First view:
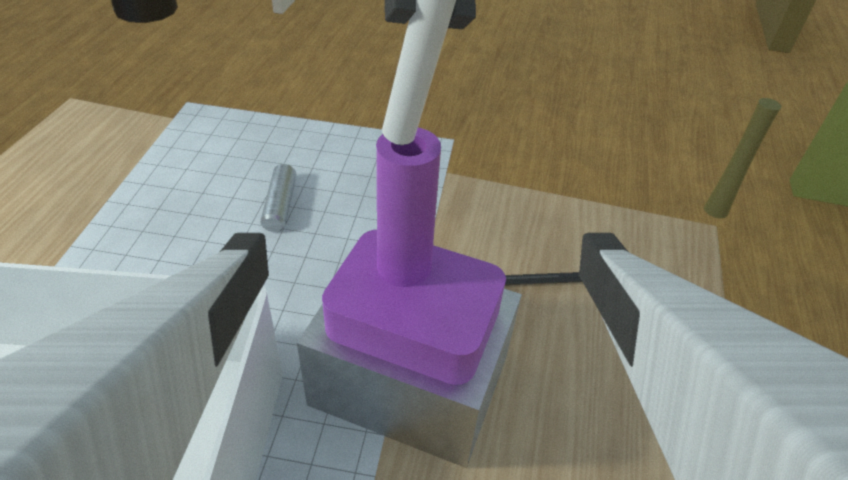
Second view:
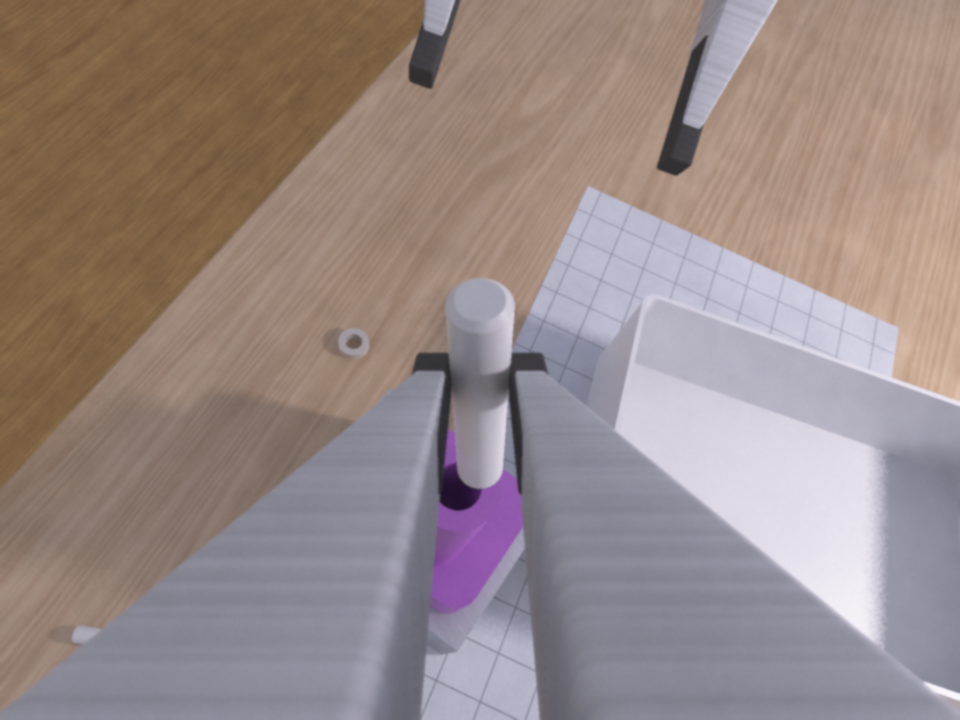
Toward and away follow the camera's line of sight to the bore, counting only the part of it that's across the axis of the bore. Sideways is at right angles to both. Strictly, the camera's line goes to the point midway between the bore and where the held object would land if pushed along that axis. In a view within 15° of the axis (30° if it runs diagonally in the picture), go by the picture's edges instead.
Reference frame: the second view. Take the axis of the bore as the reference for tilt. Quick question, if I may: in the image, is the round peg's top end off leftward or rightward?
It is off 11.8° leftward.

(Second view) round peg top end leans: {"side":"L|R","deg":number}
{"side":"L","deg":11.8}

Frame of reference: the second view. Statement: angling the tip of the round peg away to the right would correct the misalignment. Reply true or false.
false

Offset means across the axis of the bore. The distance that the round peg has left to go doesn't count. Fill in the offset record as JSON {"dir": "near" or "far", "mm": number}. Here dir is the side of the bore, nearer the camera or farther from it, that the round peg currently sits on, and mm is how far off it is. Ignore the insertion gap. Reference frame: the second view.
{"dir": "far", "mm": 6}

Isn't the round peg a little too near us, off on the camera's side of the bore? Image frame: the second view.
No

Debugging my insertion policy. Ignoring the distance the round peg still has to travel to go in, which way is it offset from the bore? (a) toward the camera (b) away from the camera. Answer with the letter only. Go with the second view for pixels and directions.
b

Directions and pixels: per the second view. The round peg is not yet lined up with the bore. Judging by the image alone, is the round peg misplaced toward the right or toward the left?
Toward the right

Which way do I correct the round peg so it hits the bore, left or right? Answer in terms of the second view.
left

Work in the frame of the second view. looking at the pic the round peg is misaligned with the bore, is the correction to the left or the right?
to the left
